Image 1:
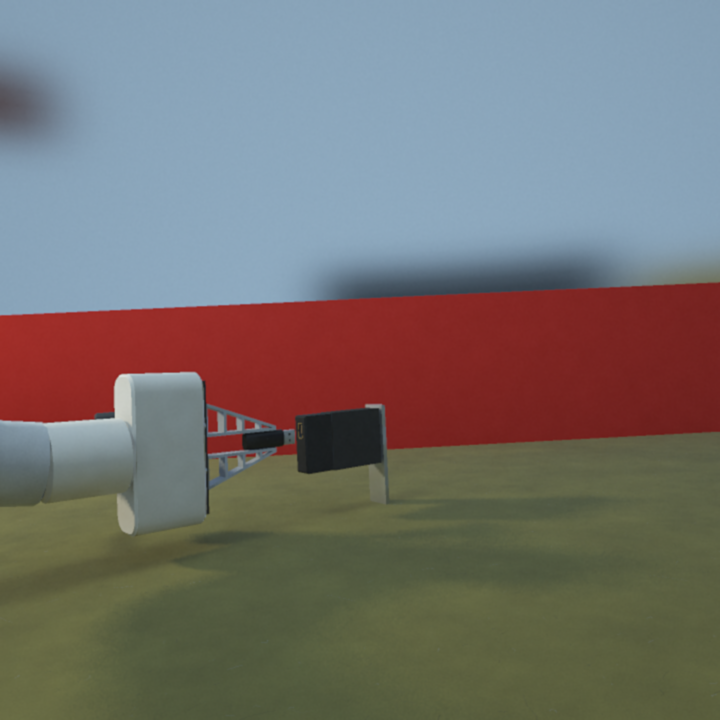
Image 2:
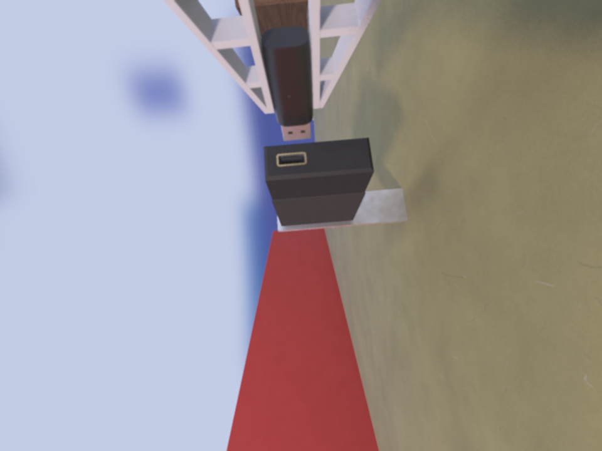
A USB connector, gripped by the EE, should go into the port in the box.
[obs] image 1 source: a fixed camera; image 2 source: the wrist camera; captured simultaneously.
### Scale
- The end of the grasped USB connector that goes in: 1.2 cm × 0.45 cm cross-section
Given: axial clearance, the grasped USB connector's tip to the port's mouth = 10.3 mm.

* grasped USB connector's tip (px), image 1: (293, 436)
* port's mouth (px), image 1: (300, 430)
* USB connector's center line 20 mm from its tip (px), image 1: (273, 438)
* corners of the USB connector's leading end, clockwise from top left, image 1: (292, 429), (294, 429), (295, 443), (292, 443)
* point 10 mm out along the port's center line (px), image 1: (290, 431)
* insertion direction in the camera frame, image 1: [0.80, -0.04, 0.60]
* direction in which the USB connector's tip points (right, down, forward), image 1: [0.77, -0.01, 0.64]
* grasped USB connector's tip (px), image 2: (297, 135)
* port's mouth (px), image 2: (291, 159)
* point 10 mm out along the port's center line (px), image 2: (289, 148)
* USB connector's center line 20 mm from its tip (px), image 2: (293, 104)
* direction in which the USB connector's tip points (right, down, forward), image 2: [0.06, 0.31, 0.95]
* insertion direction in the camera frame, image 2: [0.04, 0.26, 0.97]
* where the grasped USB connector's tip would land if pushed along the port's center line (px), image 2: (298, 147)
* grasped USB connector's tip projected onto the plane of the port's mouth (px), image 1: (303, 435)
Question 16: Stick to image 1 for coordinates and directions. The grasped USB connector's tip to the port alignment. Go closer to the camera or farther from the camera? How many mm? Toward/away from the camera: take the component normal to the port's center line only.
5.3 mm farther
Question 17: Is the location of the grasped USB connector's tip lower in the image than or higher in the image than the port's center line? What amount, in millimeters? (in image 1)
4.3 mm lower
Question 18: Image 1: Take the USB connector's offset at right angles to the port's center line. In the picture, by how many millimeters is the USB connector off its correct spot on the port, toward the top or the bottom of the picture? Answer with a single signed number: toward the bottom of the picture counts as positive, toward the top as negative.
+4.3 mm
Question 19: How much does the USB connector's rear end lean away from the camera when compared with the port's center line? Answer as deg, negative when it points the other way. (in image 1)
-3.0
